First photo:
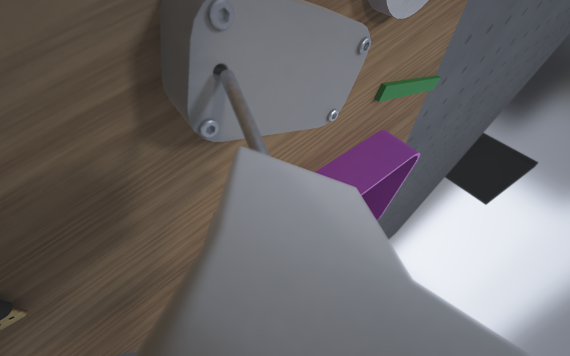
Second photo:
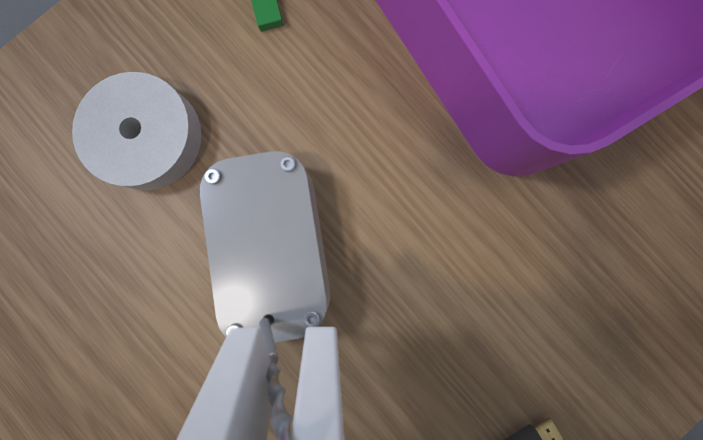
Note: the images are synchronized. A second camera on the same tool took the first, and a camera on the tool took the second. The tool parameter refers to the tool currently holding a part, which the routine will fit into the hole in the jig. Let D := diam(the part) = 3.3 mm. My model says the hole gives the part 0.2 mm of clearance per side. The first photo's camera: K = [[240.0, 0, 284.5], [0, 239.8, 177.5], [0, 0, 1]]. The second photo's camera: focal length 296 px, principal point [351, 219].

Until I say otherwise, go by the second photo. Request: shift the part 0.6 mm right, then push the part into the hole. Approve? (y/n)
No. Swing the part's tail end 20° left and 3° up in the image, pivoting on its leading end. Then make that move, and slide it straight in.
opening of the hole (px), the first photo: [220, 72]
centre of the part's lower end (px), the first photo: [226, 74]
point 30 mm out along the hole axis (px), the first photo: [305, 147]
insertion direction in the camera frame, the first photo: [-0.60, -0.63, 0.49]
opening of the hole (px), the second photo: [268, 320]
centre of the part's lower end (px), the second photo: [264, 322]
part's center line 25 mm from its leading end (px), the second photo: [270, 356]
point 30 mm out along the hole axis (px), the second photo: [229, 356]
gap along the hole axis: 2.6 mm
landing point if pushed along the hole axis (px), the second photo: [266, 320]
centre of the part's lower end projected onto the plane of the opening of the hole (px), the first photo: [221, 69]
